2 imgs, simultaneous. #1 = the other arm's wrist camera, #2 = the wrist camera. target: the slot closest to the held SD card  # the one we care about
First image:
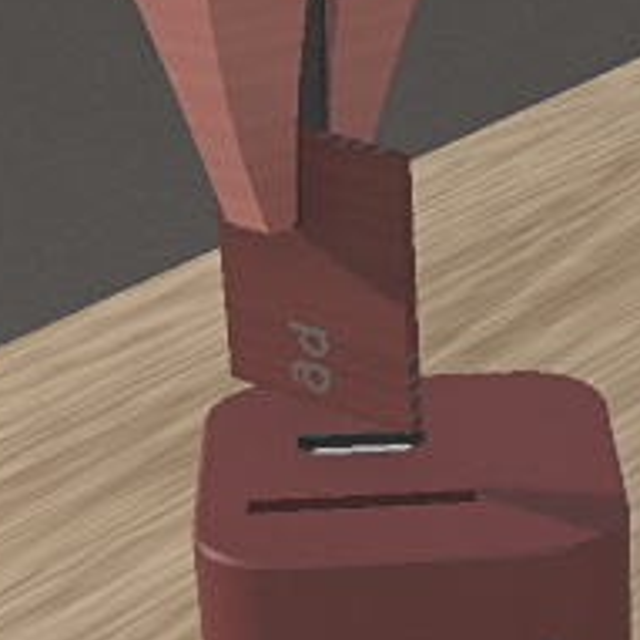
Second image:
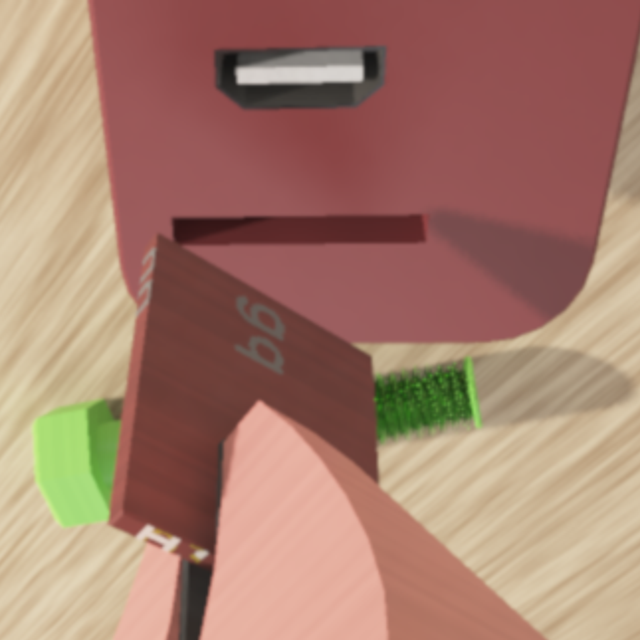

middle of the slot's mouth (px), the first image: [362, 501]
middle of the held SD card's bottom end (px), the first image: [325, 402]
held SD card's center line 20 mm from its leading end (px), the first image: [314, 236]
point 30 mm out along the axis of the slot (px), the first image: [346, 247]
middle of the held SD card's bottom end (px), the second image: [263, 302]
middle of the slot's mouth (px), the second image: [299, 230]
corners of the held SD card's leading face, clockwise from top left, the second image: [157, 230], [372, 354], [358, 367], [145, 246]
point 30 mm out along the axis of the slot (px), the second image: [298, 427]
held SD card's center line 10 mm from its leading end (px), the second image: [260, 378]
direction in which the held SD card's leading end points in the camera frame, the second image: [0.04, -0.77, 0.64]
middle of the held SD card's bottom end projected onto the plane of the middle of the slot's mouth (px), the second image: [266, 232]
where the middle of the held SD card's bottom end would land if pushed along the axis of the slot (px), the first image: [332, 503]
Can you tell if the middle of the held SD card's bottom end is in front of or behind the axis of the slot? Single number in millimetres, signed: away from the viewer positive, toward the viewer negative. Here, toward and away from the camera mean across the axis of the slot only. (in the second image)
0
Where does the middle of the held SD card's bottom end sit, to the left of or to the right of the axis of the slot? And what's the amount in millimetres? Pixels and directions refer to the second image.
3 mm left
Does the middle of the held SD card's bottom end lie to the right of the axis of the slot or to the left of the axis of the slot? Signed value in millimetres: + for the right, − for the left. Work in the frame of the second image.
-3
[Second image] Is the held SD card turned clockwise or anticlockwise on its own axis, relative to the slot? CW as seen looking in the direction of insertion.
clockwise
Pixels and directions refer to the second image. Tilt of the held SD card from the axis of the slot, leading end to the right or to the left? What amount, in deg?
0°
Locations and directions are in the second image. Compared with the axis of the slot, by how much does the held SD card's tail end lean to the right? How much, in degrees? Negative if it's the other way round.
0
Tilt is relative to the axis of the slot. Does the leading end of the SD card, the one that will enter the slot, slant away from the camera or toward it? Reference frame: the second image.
toward
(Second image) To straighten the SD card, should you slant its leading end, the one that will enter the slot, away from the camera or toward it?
away
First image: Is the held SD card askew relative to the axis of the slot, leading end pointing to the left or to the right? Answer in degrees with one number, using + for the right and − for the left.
0
